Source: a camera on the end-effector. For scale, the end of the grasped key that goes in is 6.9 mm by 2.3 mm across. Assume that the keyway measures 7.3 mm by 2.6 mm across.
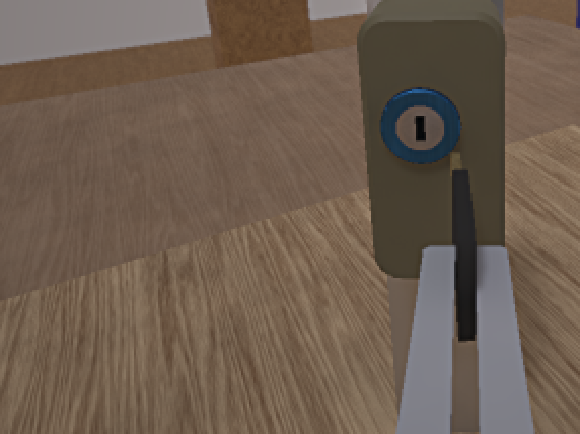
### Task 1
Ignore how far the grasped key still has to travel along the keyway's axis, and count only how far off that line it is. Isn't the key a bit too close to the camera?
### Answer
No
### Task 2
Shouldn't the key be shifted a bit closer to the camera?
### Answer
Yes
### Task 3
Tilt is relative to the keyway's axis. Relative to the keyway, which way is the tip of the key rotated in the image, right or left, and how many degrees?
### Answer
Left, 5 degrees
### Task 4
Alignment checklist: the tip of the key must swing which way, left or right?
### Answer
right
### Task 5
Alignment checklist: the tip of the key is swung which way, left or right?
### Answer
left
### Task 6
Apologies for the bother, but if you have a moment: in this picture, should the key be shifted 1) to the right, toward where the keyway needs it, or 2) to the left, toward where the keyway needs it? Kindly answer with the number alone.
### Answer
2
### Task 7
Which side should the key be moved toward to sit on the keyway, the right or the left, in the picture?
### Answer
left
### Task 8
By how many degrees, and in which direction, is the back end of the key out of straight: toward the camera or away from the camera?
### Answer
6°, away from the camera
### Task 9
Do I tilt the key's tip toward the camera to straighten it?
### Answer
No.
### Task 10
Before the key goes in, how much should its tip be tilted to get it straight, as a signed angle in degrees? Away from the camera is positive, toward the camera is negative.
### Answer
+6°
